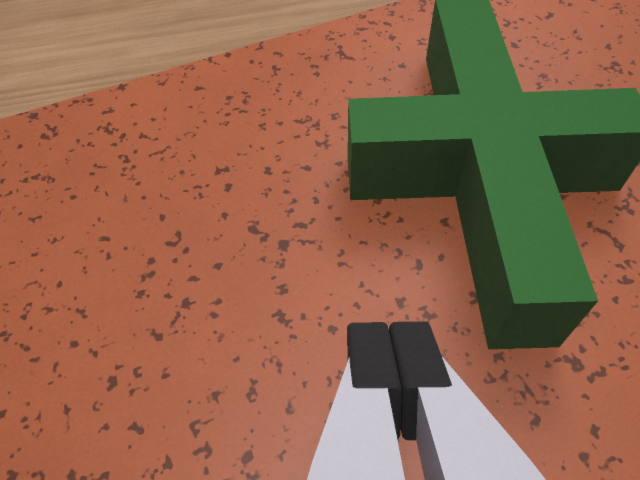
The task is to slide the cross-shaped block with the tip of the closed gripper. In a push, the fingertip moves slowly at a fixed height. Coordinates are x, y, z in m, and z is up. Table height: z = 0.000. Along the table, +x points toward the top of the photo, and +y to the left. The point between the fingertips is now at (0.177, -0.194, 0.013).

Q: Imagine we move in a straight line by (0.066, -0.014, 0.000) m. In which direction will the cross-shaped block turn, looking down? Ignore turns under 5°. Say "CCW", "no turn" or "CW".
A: CW

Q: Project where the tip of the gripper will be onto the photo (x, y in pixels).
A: (424, 107)

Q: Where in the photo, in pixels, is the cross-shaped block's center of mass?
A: (487, 146)

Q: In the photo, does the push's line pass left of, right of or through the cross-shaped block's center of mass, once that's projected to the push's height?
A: Left of it
